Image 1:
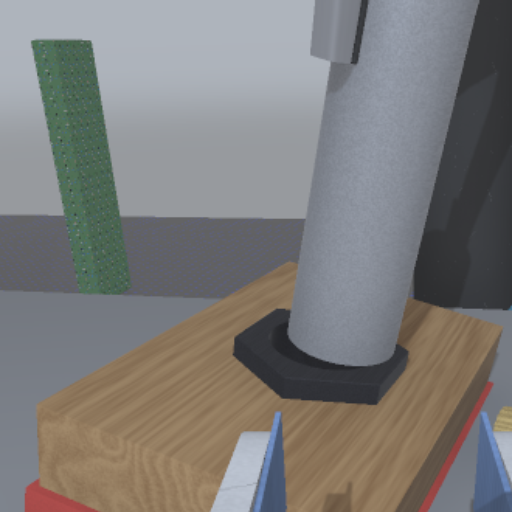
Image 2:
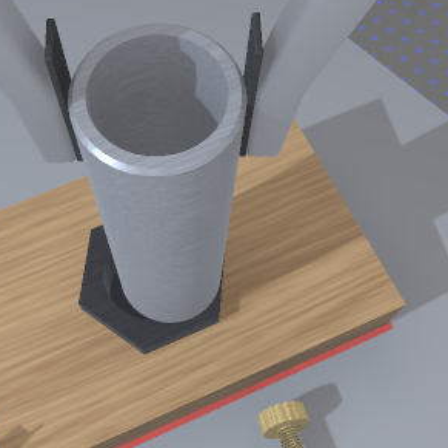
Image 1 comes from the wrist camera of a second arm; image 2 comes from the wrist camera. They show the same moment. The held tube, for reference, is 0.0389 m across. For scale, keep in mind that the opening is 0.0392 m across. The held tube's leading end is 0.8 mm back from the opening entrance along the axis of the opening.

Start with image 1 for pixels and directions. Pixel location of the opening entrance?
(324, 343)
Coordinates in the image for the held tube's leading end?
(341, 339)
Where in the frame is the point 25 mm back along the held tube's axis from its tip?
(354, 274)
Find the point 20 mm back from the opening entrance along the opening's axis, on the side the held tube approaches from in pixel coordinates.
(333, 291)
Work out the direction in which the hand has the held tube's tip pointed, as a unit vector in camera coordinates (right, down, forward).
[-0.19, 0.86, 0.47]
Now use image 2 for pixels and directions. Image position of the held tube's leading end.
(170, 274)
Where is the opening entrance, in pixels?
(153, 271)
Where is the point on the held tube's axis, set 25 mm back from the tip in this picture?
(168, 250)
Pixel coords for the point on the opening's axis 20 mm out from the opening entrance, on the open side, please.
(150, 251)
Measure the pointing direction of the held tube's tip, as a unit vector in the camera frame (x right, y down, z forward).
[0.01, 0.33, 0.94]
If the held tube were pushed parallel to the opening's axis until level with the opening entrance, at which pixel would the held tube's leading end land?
(170, 274)
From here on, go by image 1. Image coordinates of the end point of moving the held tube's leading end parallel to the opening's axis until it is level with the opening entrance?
(341, 341)
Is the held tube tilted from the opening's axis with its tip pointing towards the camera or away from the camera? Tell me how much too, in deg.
0°
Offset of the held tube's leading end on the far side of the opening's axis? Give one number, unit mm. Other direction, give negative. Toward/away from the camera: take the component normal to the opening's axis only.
4.0
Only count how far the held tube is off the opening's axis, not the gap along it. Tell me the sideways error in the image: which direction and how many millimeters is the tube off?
Right, 5.7 mm
